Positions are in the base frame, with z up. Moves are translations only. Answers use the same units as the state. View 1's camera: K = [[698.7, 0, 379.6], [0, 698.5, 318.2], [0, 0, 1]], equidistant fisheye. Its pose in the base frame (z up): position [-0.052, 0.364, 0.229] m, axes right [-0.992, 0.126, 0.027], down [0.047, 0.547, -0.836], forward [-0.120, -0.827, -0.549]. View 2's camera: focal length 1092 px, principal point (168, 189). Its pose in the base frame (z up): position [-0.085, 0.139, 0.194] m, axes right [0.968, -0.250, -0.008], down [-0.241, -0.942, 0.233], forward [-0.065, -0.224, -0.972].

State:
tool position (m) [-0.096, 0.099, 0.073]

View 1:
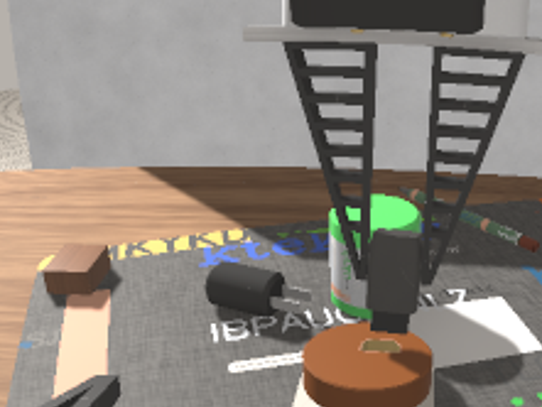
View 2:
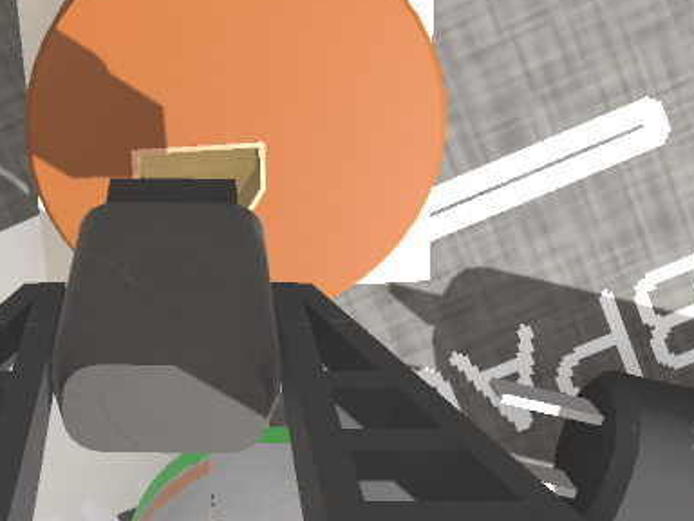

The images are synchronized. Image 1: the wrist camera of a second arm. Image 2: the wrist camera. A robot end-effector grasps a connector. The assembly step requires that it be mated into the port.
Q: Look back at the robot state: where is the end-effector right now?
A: [-0.096, 0.099, 0.073]
